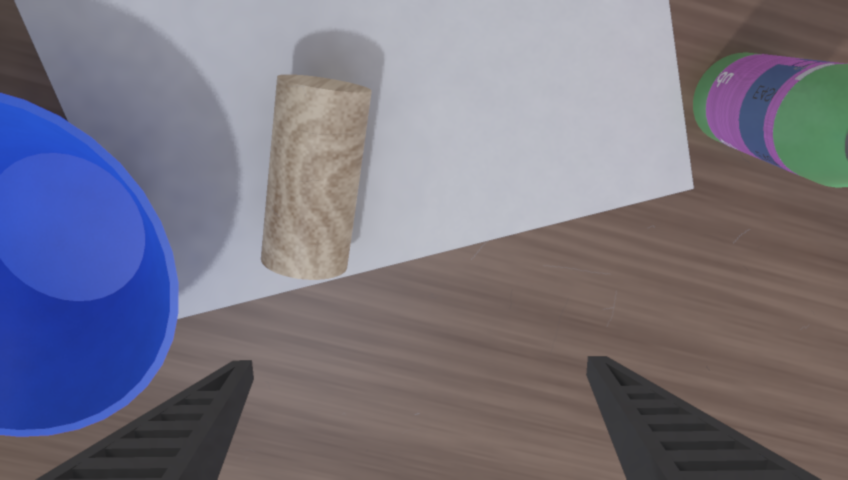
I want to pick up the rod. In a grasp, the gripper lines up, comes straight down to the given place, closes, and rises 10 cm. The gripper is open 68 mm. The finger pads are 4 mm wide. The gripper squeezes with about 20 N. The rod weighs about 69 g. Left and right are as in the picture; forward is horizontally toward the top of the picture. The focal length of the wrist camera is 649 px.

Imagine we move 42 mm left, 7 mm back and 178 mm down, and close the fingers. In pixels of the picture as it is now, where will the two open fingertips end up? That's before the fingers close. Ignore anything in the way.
(255, 185) and (401, 184)

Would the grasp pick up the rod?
Yes

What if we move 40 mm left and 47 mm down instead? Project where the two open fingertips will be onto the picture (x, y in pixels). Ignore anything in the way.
(145, 281) and (396, 278)

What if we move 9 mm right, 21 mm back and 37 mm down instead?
(327, 367) and (581, 364)
